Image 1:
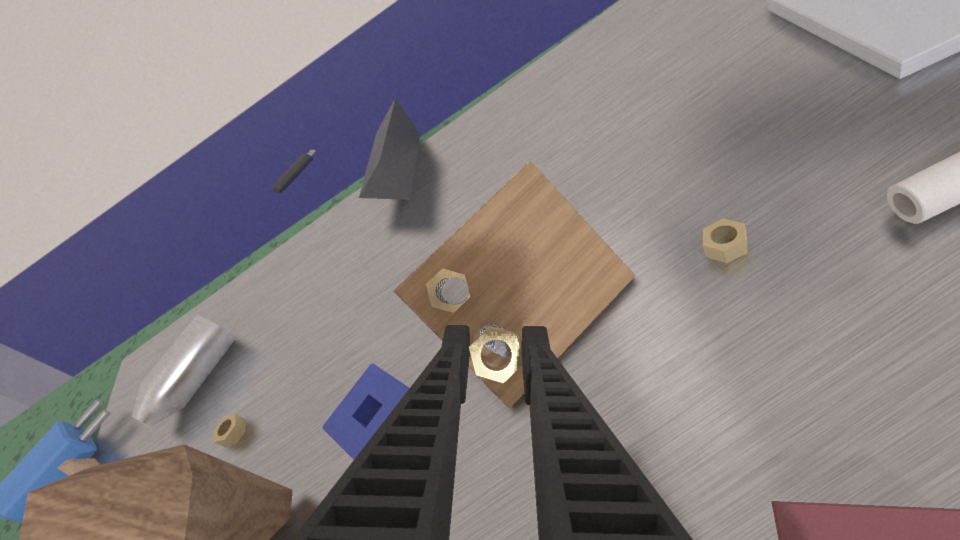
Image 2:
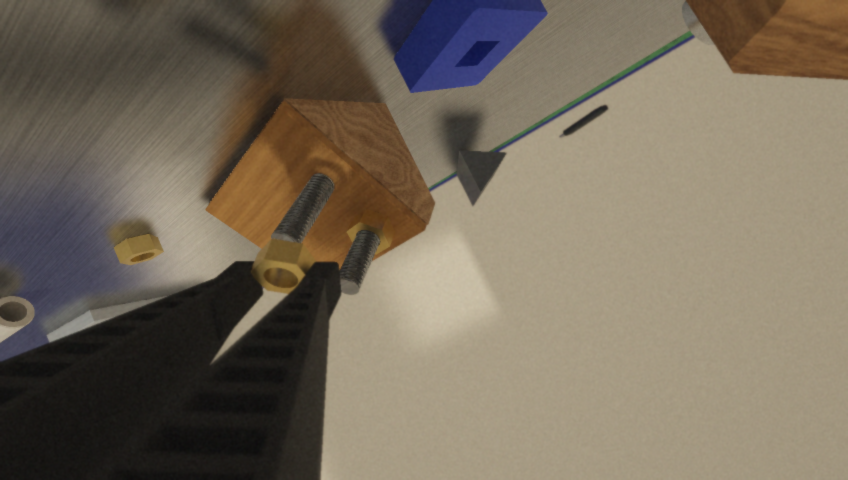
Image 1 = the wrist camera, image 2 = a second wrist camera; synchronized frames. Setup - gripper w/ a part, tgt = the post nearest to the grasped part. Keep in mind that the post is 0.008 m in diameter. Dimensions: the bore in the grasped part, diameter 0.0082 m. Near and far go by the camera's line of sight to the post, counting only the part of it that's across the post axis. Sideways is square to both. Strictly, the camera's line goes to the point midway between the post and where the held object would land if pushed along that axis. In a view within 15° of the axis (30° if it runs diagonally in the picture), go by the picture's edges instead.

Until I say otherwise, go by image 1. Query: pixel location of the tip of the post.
(507, 344)

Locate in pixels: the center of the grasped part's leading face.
(496, 352)

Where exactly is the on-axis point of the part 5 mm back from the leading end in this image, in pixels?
(496, 354)

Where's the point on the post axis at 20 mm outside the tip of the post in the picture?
(526, 353)

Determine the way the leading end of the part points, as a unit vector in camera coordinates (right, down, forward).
[0.03, 0.05, 1.00]

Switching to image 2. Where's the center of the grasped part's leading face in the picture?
(288, 256)

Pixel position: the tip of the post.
(283, 243)

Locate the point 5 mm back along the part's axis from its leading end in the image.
(283, 272)

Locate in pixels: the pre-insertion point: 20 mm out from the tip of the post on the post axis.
(244, 304)

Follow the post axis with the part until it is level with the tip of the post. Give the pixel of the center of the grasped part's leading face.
(297, 242)

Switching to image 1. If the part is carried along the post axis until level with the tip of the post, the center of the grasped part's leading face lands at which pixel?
(492, 349)

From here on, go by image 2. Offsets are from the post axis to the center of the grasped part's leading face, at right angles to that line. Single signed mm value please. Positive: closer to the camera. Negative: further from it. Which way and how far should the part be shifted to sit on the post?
-3.7

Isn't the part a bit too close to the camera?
Yes

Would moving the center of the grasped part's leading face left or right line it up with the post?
Left

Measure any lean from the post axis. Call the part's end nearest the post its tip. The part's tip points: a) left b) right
a

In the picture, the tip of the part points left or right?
left

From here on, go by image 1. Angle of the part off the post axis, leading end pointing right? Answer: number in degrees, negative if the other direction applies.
11.7

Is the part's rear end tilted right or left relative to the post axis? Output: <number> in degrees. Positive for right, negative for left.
-11.7
